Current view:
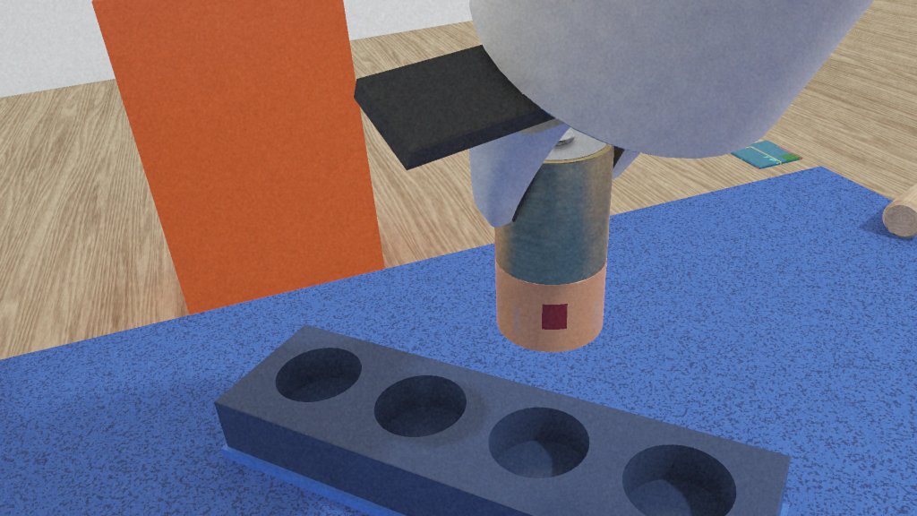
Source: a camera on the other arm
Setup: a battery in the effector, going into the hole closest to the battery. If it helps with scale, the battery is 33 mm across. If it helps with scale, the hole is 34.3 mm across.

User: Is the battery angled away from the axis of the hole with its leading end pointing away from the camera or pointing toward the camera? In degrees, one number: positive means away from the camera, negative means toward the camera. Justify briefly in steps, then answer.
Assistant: If it were straight, the battery would be seen about 55° from end-on
It's seen about 54° from end-on
Its back end leans 55 - 54 = 1° toward the camera, so its leading end points away from the camera
So: 1

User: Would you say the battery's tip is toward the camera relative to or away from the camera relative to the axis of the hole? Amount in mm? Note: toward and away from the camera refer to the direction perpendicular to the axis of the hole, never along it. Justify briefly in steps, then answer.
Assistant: Leading end at (549, 320), hole at (538, 440)
Gap along the axis ≈ 46.9 mm
Pushed straight in, it lands at (553, 433)
Its miss has a component of 7.2 px away from the camera
Scale that way ≈ 2.05 px/mm
Offset = 7.2 / 2.05 = 3.5 mm
So: Away, 3.5 mm

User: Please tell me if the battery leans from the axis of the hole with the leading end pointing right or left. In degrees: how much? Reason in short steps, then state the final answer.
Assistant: Leading end at (549, 320)
50 mm back along its center line: (552, 174)
If it were straight, that would be at (544, 173)
The difference has a component of 7.9 px right
At about 3.59 px/mm, that's 7.9 / 3.59 = 2.2 mm
Its back end leans asin(2.2 / 50) = 3° that way, so its leading end points left
So: Left, 3°

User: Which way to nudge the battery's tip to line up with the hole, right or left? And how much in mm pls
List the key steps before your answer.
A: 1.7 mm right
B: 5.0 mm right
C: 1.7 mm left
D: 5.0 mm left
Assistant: Leading end at (549, 320), hole at (538, 440)
Gap along the axis ≈ 46.9 mm
Pushed straight in, it lands at (553, 433)
Its miss has a component of 14.8 px right
Scale that way ≈ 2.94 px/mm
Offset = 14.8 / 2.94 = 5.0 mm
So: D

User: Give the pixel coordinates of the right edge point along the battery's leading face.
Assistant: (602, 320)

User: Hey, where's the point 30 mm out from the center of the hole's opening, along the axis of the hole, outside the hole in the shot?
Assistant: (535, 370)

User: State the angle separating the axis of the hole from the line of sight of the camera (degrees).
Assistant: 47°

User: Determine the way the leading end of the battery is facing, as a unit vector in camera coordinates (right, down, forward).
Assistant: [0.04, 0.86, 0.51]

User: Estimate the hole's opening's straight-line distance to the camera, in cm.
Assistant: 26.9 cm
